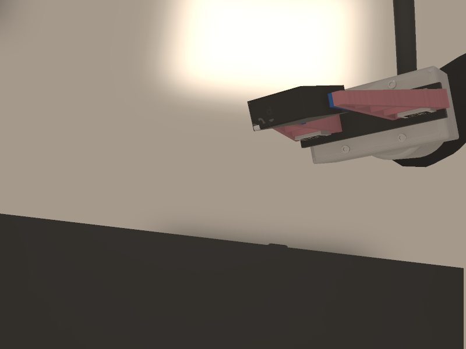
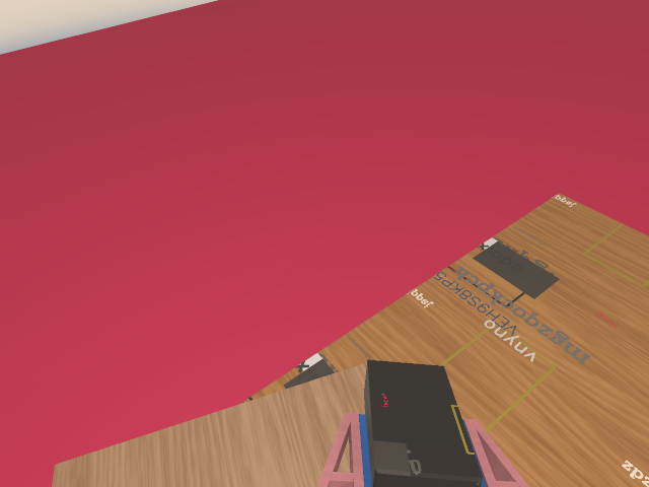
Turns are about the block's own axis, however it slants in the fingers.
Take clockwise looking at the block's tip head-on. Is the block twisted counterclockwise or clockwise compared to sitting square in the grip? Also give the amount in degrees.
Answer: 0°
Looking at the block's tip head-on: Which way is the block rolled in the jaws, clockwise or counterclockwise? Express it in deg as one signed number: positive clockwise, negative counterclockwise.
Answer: 0
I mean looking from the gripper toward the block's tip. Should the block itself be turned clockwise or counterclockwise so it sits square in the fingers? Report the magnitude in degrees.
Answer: 0°
